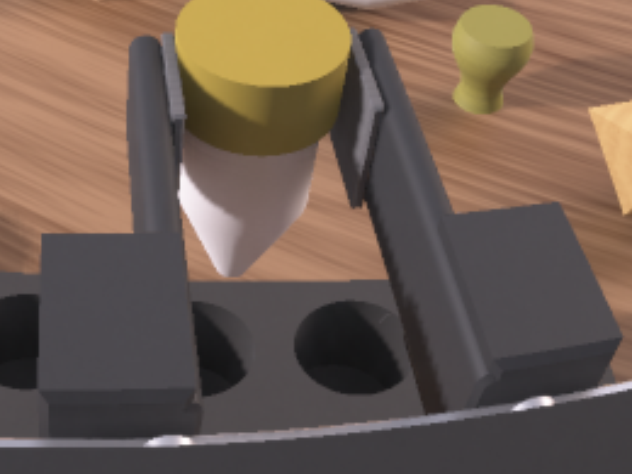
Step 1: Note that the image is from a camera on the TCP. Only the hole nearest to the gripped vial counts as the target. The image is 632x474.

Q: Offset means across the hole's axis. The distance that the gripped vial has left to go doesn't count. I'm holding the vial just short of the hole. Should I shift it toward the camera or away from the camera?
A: I should shift it away from the camera.
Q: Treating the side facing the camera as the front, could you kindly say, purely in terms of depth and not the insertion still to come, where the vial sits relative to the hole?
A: In front of it
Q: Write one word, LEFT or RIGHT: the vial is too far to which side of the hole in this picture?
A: RIGHT
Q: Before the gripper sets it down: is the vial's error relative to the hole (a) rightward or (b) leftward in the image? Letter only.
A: a
